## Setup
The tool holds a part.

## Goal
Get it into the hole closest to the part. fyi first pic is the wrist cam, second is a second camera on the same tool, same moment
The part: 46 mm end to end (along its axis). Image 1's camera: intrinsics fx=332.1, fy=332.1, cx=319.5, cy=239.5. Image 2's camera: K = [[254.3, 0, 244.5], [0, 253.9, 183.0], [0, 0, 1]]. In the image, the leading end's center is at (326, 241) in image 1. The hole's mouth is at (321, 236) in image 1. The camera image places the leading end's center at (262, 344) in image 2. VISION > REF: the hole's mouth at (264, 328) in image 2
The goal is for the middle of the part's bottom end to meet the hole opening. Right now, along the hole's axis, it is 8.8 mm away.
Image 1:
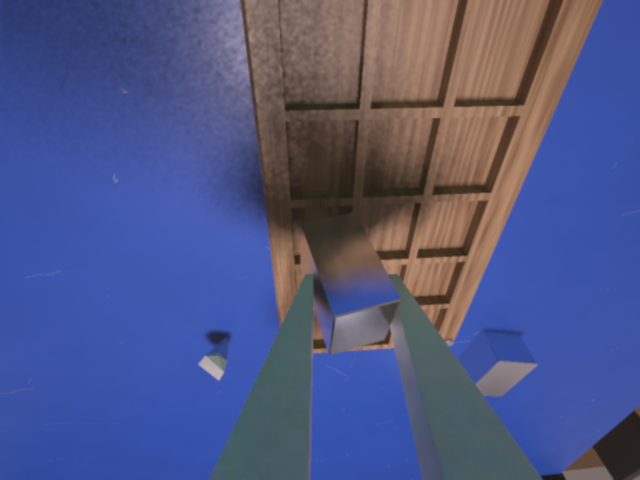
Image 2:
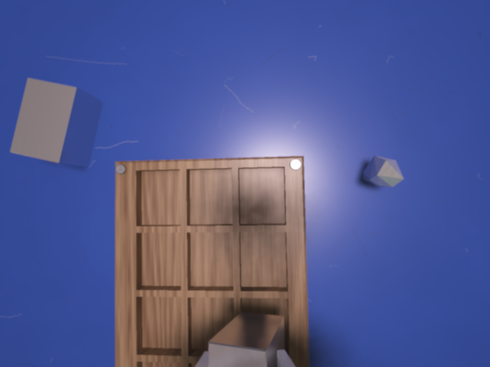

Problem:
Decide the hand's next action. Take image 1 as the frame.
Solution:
Swing the part's tail end 11 degrees left and 11 degrees towards the camera, pivoting on its leading end. Move the part 1.8 mm left and 4.1 mm away from the camera. Then push it straight in.
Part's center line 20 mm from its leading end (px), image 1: (340, 275)
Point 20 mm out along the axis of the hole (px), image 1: (325, 264)
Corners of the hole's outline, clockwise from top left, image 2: (240, 297), (288, 298), (289, 359), (241, 357)
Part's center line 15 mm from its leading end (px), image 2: (255, 356)
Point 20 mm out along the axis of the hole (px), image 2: (264, 348)
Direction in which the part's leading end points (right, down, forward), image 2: [0.29, 0.20, 0.94]
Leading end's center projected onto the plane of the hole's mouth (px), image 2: (262, 335)
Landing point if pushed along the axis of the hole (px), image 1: (324, 229)
